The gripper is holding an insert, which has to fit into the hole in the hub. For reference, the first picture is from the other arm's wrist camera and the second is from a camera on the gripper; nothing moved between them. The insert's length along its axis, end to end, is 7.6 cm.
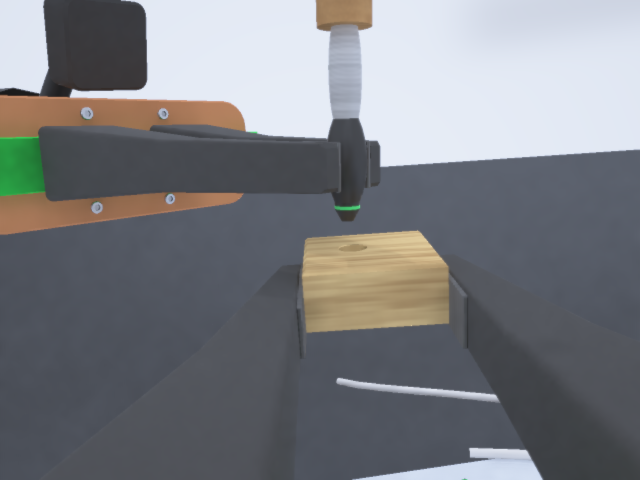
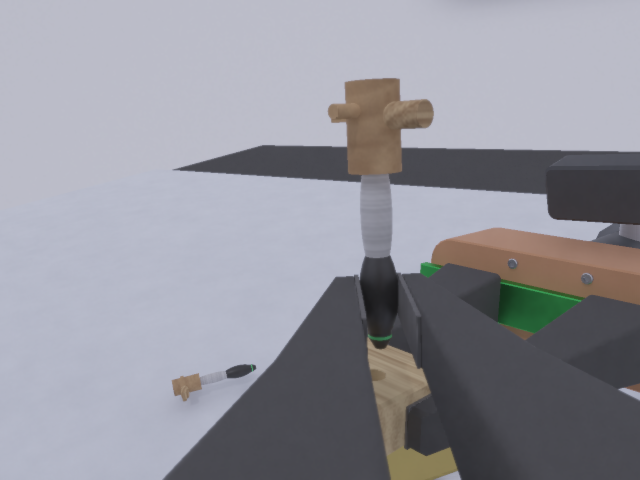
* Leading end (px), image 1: (347, 220)
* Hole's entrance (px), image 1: (352, 247)
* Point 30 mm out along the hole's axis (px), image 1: (346, 142)
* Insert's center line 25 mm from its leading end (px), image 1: (346, 129)
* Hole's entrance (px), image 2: (372, 374)
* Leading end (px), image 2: (380, 346)
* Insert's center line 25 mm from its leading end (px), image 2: (377, 264)
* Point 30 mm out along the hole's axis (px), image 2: (375, 277)
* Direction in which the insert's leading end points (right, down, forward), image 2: [0.05, 0.98, 0.21]
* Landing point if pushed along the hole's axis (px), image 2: (379, 373)
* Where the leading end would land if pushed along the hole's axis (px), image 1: (349, 249)
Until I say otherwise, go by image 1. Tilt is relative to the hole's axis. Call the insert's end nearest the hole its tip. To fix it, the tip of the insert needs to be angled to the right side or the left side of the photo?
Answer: It needs to be angled to the right side.
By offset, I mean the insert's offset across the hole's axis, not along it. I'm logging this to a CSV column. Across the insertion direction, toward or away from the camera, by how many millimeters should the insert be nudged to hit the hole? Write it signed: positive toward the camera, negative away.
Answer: -2
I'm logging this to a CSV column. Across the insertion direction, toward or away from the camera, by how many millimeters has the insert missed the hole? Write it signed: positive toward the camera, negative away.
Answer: 2
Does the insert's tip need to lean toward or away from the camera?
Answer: It needs to lean away from the camera.
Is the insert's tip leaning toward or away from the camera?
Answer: It's leaning toward the camera.
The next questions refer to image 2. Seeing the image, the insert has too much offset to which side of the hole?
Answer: The right
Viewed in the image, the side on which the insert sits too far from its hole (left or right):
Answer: Right
